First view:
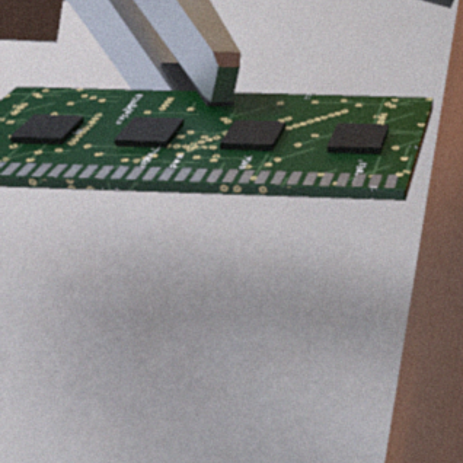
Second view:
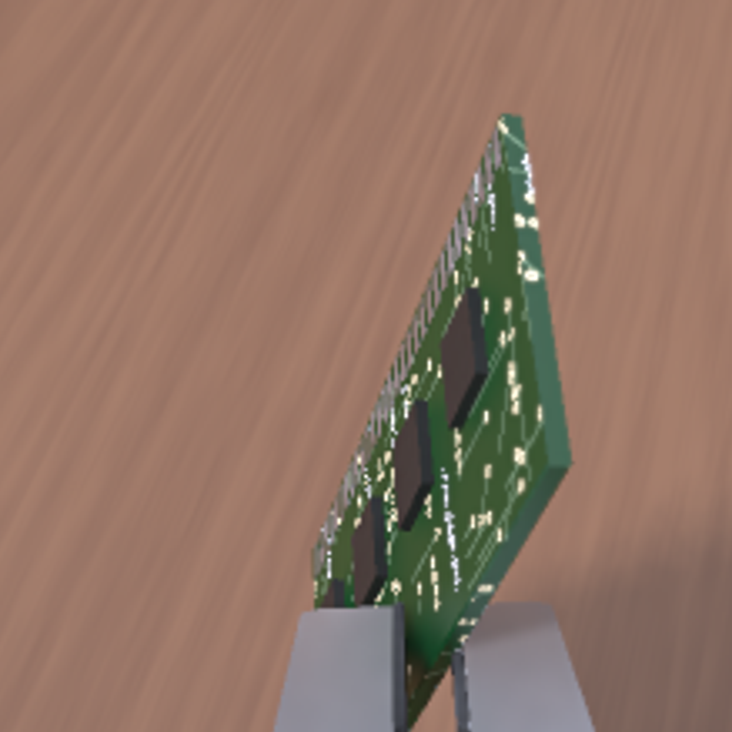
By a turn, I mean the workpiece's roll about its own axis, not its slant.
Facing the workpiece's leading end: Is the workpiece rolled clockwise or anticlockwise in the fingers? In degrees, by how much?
16.7 deg anticlockwise
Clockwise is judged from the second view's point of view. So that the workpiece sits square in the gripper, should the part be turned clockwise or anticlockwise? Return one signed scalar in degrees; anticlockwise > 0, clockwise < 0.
16.7
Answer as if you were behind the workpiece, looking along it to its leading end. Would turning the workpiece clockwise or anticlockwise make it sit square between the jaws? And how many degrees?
16.7 deg anticlockwise
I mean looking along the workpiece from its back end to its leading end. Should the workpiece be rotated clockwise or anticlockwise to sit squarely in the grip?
Anticlockwise
